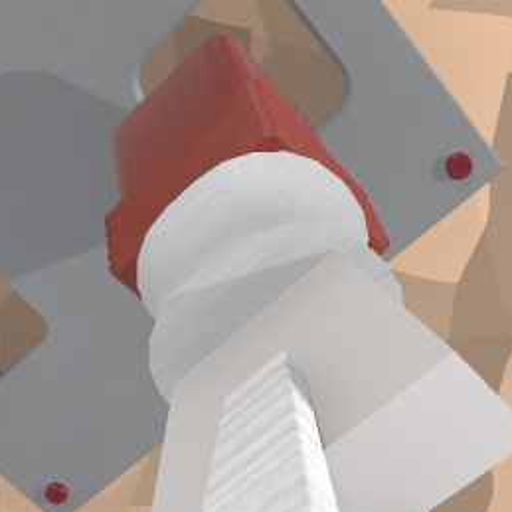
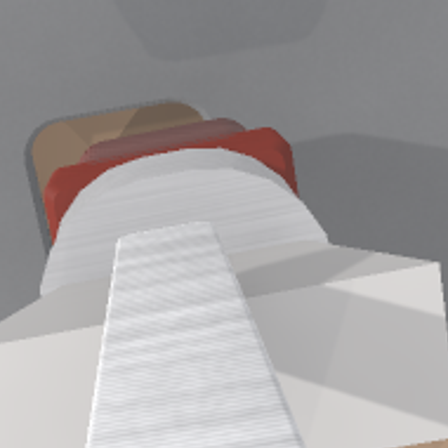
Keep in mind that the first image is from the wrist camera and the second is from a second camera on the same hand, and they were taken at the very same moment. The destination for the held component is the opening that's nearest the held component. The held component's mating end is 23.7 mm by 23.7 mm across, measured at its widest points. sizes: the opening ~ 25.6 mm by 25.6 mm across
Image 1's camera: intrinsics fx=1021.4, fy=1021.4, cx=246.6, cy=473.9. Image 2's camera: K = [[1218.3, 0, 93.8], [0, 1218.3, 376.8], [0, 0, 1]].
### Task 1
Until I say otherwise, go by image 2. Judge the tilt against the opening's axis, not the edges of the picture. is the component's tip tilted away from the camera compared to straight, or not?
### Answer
yes
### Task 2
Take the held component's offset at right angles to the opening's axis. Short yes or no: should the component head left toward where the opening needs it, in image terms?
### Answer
Yes
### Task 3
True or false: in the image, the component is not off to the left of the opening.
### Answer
True
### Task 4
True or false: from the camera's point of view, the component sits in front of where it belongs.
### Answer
True
